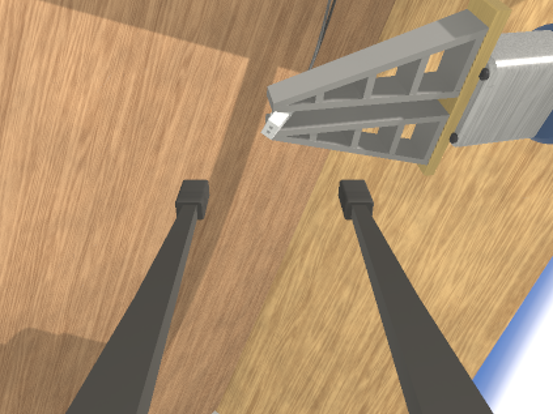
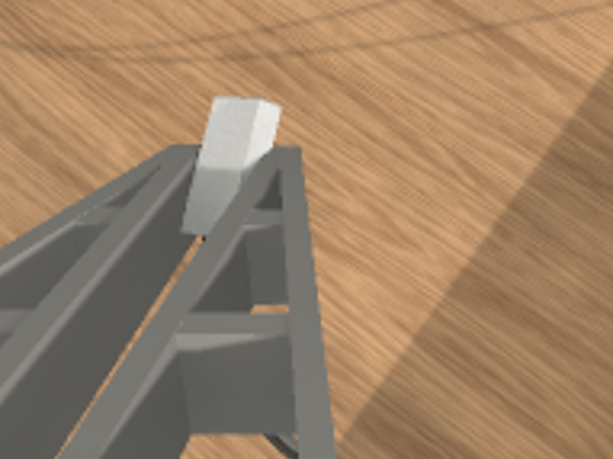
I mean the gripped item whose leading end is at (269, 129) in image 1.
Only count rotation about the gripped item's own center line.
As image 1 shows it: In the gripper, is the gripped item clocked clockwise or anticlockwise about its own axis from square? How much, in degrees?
clockwise, 19.8°
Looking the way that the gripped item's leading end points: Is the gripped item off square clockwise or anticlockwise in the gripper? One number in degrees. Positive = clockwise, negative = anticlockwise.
-19.8
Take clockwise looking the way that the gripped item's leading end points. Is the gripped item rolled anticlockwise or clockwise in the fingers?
anticlockwise
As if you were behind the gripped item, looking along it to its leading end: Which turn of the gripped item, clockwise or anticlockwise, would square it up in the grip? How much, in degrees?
clockwise, 19.8°
